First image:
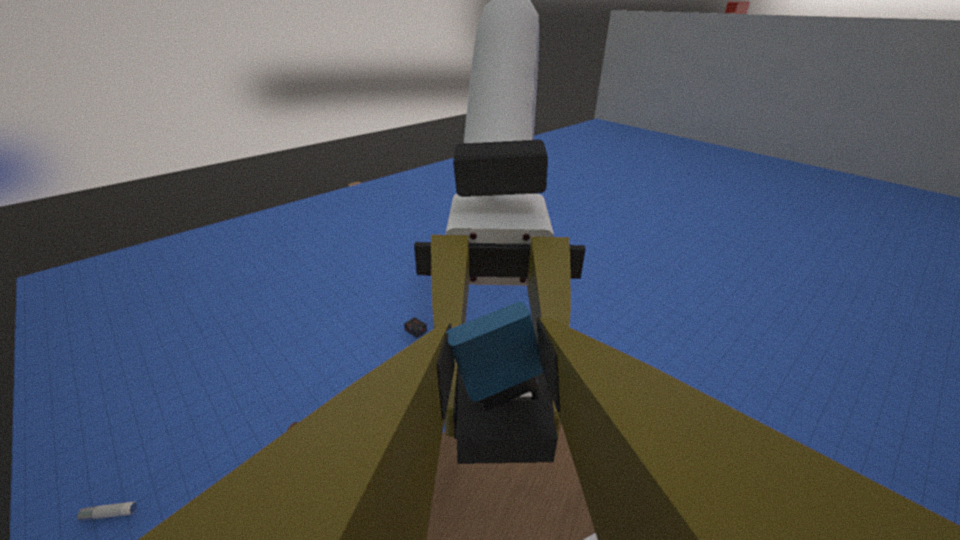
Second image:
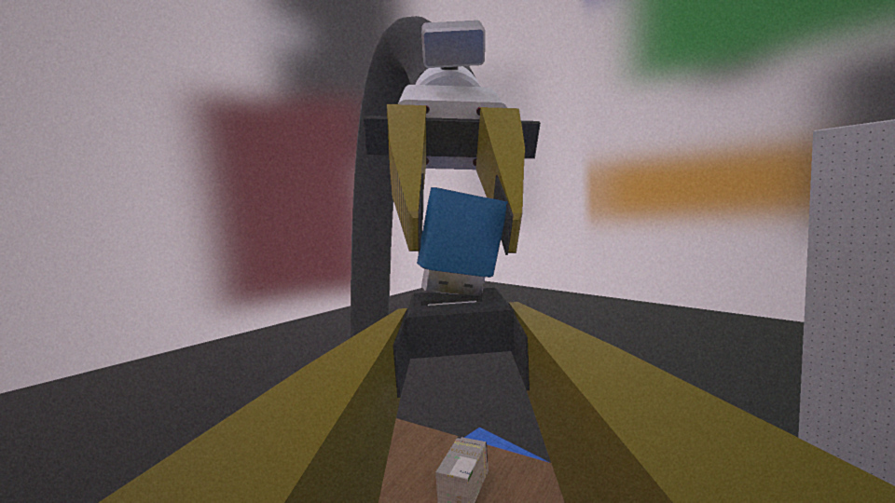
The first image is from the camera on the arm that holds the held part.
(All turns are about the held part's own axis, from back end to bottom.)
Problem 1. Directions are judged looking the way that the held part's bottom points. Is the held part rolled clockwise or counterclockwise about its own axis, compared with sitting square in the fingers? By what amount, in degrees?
counterclockwise, 16 degrees
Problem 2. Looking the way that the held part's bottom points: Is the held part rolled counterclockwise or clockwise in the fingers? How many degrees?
counterclockwise, 16 degrees
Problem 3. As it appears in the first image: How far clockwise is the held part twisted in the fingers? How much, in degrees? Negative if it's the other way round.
-16
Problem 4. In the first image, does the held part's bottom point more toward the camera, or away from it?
away
